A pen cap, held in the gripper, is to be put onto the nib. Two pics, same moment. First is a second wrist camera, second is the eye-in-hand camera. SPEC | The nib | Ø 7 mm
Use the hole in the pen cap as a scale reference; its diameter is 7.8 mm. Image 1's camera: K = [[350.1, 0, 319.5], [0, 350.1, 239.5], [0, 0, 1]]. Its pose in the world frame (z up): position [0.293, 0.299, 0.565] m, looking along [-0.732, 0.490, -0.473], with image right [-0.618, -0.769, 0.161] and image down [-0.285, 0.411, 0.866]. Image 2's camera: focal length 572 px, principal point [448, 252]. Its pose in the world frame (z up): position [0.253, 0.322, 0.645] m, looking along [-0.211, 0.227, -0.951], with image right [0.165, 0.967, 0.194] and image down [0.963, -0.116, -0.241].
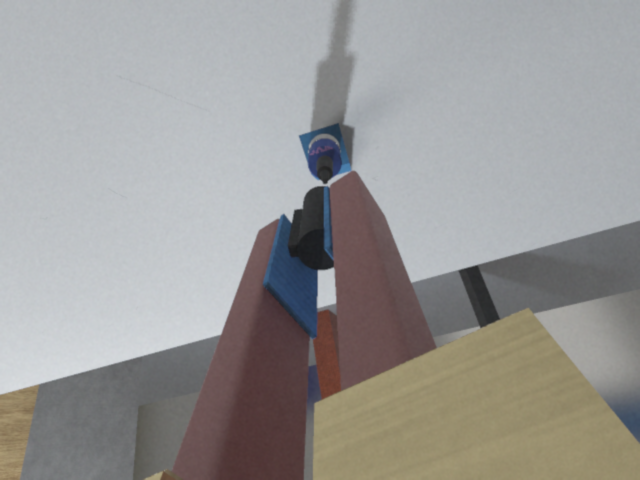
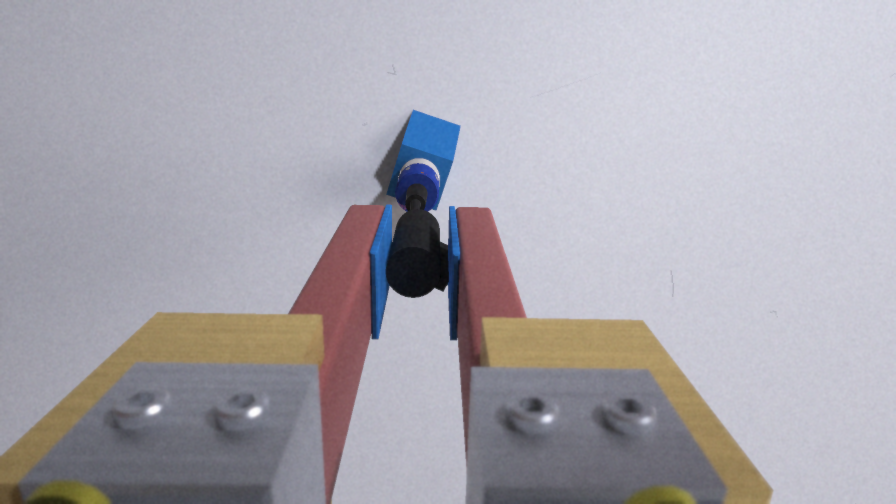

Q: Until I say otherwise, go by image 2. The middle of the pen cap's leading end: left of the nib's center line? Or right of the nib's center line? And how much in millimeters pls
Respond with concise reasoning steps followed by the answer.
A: Leading end at [417, 230], nib at [414, 212]
Gap along the axis ≈ 17.8 mm
Pushed straight on, it lands at [419, 212]
Its miss has a component of 5.8 px right
Scale that way ≈ 3.42 px/mm
Offset = 5.8 / 3.42 = 1.7 mm
Final answer: 1.7 mm right

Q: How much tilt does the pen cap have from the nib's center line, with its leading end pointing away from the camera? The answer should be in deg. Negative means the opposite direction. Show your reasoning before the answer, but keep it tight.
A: If it were straight, the pen cap would be seen about 17° from end-on
It's seen about 17° from end-on
Its tail end leans 17 - 17 = 0°
Final answer: 0

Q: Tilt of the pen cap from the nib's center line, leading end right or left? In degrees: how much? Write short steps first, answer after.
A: Leading end at [417, 230]
30 mm back along its center line: [413, 271]
If it were straight, that would be at [413, 271]
The difference has a component of 0.0 px left
At about 4.68 px/mm, that's 0.0 / 4.68 = 0.0 mm
Its tail end leans asin(0.0 / 30) = 0° that way
Final answer: 0°
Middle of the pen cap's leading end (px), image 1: [321, 202]
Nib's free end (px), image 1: [325, 181]
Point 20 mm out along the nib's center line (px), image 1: [325, 202]
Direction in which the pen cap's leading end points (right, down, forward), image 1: [0.01, -0.47, 0.88]
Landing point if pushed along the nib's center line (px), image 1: [321, 184]

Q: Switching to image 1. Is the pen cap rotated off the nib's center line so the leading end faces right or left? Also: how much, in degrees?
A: 0°
